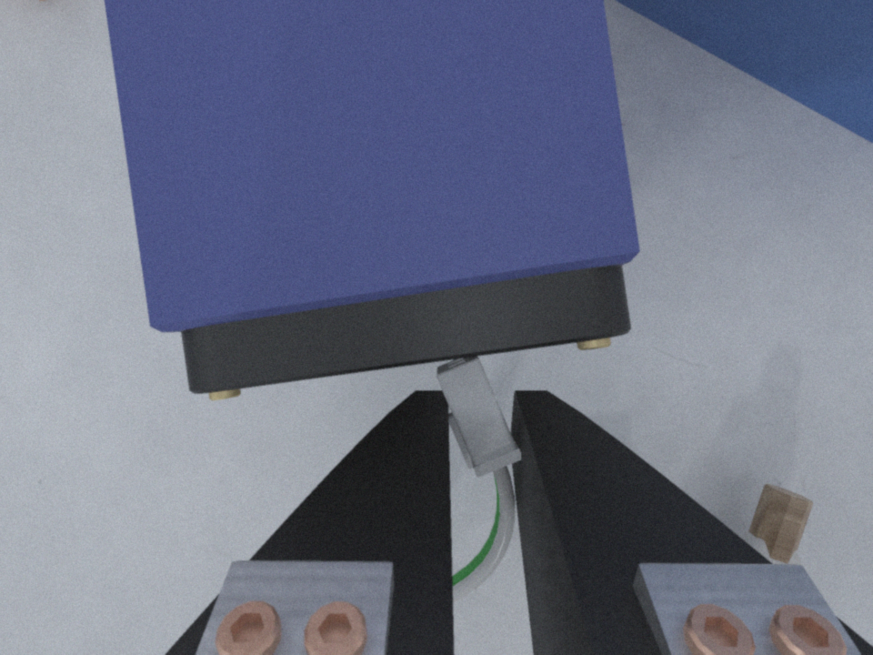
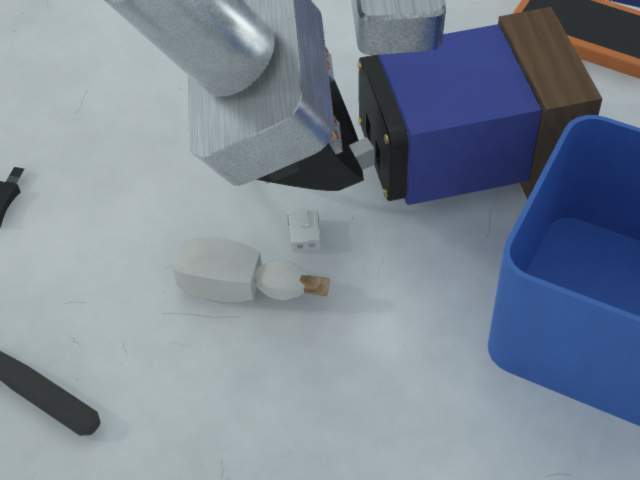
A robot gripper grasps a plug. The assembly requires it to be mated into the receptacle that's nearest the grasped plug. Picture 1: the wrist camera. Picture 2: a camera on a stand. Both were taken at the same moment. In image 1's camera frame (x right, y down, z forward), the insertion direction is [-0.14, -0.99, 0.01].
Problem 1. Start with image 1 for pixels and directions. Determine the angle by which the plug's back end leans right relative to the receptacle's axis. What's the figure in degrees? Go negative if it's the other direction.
15

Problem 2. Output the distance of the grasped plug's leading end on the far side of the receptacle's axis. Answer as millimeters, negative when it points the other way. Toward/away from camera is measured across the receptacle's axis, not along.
0

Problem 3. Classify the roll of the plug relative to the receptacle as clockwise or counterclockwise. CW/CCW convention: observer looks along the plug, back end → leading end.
Clockwise

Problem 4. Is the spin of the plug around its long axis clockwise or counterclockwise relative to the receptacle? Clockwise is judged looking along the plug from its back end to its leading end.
Clockwise

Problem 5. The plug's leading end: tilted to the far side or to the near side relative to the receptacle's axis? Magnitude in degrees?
2 degrees to the near side

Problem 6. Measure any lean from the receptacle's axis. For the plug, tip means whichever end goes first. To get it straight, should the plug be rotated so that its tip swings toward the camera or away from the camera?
Away from the camera
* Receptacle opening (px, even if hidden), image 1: (472, 346)
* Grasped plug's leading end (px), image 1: (455, 362)
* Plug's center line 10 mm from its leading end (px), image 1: (475, 409)
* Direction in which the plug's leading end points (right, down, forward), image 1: [-0.39, -0.92, -0.02]
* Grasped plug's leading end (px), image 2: (370, 150)
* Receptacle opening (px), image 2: (377, 154)
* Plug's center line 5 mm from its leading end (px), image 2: (362, 154)
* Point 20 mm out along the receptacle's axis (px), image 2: (340, 162)
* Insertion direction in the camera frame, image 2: [0.97, -0.20, 0.11]
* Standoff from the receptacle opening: 3 mm
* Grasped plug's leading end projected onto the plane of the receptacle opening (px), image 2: (375, 149)
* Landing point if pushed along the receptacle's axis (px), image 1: (454, 348)

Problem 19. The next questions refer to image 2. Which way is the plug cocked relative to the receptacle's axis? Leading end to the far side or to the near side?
Far side

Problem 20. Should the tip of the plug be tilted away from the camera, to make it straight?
No
